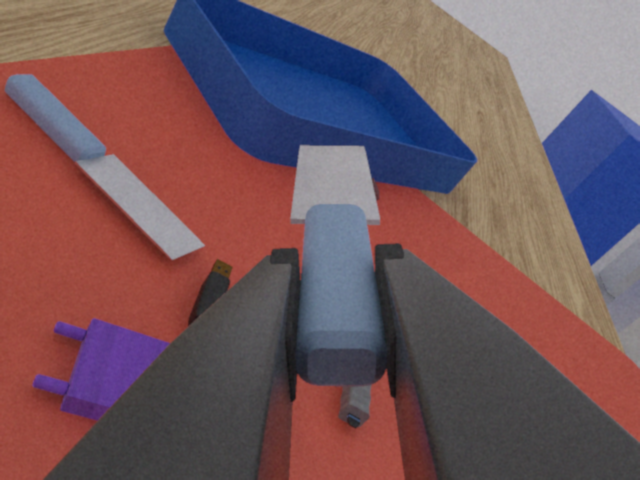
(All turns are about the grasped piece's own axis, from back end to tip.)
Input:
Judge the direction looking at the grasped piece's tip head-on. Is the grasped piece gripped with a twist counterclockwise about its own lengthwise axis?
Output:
Yes
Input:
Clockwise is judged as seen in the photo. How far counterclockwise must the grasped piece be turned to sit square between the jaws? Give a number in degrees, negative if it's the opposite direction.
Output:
3
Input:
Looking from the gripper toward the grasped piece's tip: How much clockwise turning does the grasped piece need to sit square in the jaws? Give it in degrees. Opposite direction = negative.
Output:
-3
